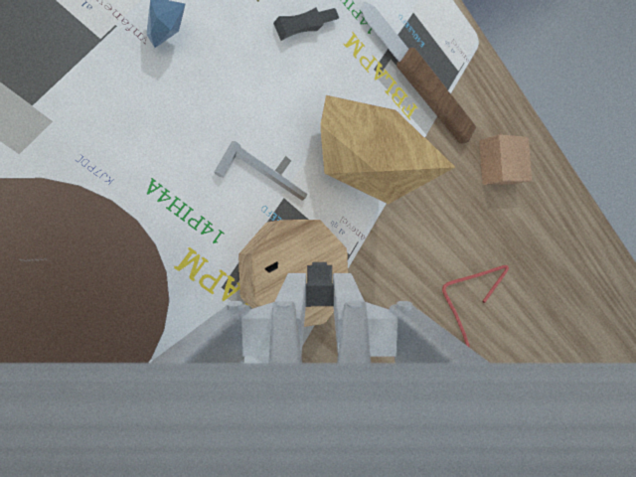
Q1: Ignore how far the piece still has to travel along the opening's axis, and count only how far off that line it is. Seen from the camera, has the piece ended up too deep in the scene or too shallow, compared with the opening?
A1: Too deep
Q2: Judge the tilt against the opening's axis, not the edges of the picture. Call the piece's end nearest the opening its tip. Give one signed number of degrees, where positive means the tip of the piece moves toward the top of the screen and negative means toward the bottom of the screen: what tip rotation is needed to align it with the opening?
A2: -16
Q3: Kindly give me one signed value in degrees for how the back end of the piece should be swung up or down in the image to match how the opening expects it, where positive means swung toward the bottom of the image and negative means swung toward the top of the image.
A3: -16°
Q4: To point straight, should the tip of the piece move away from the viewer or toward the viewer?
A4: toward
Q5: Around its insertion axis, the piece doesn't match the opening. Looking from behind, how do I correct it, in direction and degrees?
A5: Counter-clockwise by 21°
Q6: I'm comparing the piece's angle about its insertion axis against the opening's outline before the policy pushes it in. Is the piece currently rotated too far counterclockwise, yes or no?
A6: No.
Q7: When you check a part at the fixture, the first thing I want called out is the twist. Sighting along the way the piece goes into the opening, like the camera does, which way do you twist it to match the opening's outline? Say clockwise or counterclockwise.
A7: counterclockwise
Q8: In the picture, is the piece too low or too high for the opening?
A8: It's too high in the picture.
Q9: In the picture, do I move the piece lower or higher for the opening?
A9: Move it lower in the picture.
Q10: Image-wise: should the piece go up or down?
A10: Down
